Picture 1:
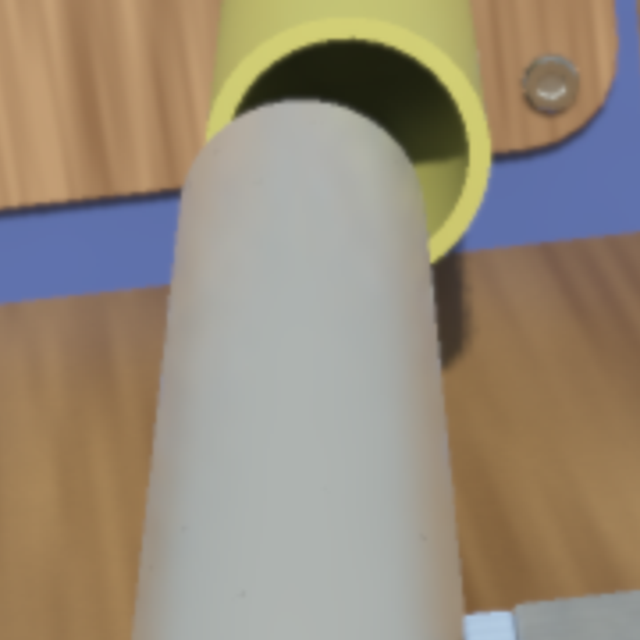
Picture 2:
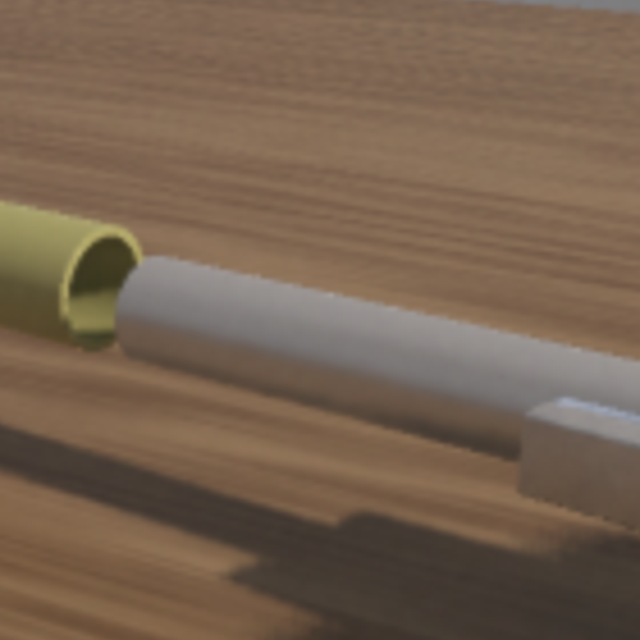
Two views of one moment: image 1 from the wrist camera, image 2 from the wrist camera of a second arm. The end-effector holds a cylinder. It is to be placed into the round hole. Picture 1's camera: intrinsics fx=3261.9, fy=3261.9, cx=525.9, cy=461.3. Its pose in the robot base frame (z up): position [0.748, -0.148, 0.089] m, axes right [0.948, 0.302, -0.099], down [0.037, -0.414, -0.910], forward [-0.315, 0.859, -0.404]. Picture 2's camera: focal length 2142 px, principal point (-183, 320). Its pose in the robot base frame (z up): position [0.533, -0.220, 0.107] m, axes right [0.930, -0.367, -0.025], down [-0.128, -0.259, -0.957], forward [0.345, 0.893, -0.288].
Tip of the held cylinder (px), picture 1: (302, 218)
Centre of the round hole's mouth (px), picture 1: (348, 155)
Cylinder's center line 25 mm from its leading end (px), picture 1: (301, 376)
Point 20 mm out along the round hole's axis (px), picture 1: (349, 266)
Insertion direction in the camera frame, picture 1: [-0.05, -0.40, 0.91]
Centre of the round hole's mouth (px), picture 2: (103, 289)
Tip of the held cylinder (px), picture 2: (150, 309)
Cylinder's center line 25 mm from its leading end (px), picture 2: (306, 347)
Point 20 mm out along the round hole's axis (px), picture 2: (220, 317)
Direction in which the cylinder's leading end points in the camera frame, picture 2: [-0.68, -0.20, 0.71]
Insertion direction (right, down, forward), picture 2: [-0.67, -0.20, 0.71]
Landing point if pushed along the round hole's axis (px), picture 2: (90, 294)
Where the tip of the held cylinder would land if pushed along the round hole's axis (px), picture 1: (304, 162)

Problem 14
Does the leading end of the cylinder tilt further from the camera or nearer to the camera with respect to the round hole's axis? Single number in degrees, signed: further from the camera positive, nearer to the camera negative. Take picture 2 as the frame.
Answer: 0

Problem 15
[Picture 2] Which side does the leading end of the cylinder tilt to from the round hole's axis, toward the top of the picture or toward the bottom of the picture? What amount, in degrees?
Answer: 0 deg

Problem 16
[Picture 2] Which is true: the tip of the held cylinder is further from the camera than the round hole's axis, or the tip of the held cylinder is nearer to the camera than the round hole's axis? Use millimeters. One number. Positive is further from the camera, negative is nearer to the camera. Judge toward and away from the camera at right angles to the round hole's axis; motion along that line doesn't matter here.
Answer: -2.5
